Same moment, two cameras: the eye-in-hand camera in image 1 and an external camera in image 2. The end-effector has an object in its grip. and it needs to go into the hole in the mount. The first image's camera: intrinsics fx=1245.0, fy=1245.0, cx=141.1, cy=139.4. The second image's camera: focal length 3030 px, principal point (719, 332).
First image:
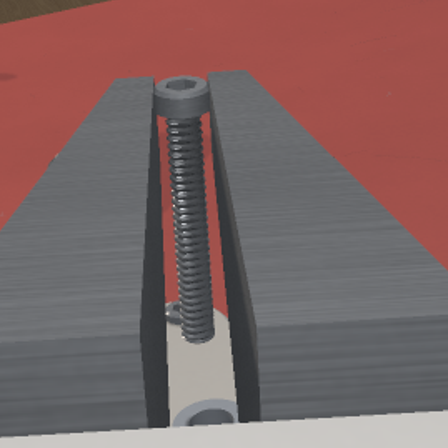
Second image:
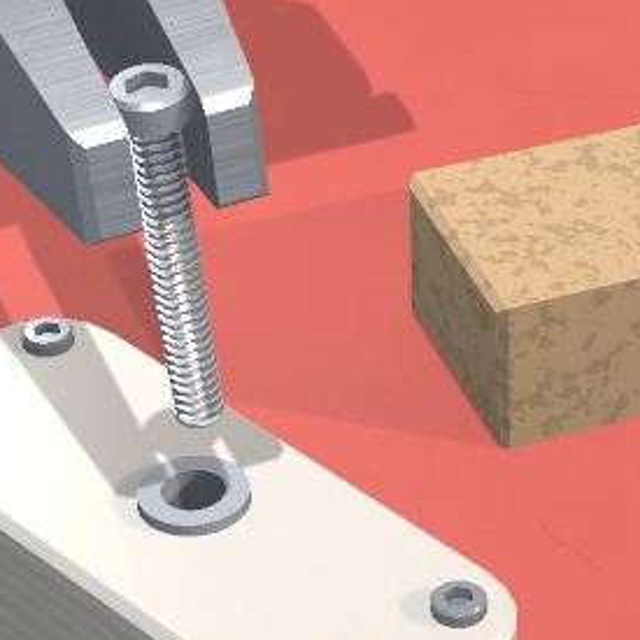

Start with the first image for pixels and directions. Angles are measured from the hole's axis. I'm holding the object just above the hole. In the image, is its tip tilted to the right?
No

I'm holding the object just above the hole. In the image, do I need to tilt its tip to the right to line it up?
Yes

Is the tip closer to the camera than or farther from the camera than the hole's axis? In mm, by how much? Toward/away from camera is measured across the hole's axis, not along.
3 mm farther

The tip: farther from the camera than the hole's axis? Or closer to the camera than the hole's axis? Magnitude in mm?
3 mm farther
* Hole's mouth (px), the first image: (211, 422)
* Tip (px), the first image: (198, 335)
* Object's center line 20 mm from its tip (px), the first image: (187, 178)
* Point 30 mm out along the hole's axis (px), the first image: (177, 191)
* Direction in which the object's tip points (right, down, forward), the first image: [0.08, 0.92, 0.39]
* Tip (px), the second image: (200, 414)
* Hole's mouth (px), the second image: (193, 490)
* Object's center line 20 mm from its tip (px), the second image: (166, 206)
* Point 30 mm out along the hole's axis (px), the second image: (167, 180)
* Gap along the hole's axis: 10 mm
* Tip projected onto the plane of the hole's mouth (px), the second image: (208, 511)
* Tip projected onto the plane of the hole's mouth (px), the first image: (208, 406)

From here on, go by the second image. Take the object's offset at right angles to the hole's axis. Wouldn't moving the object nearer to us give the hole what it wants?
No

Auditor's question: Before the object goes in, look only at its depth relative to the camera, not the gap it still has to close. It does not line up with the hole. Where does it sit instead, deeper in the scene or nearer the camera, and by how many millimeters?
Nearer the camera, 3 mm
